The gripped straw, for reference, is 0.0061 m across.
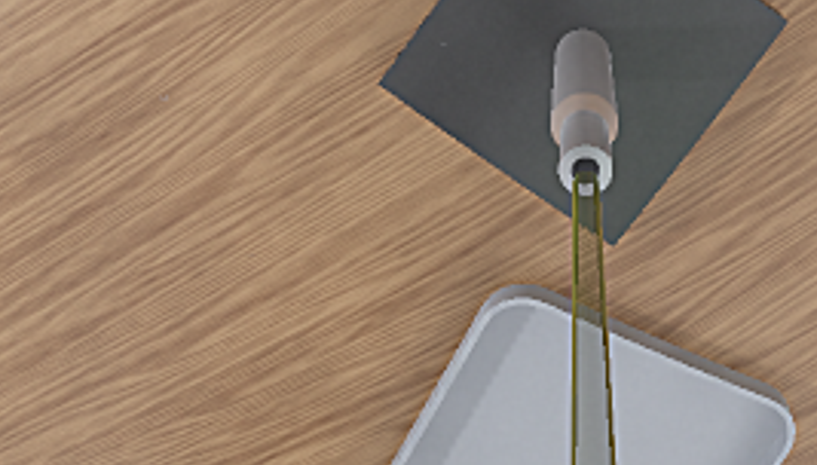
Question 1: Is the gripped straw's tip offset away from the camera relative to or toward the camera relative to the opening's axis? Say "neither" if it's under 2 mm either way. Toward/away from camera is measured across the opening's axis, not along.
neither

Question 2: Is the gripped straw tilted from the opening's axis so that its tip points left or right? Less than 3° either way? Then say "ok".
ok

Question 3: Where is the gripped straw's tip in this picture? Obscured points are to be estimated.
(585, 183)

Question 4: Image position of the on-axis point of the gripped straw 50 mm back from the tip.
(588, 267)

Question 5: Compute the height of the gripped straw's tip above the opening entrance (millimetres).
9 mm

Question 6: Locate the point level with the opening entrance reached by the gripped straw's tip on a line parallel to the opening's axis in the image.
(585, 170)

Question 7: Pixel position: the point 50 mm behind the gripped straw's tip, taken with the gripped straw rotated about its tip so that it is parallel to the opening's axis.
(588, 267)
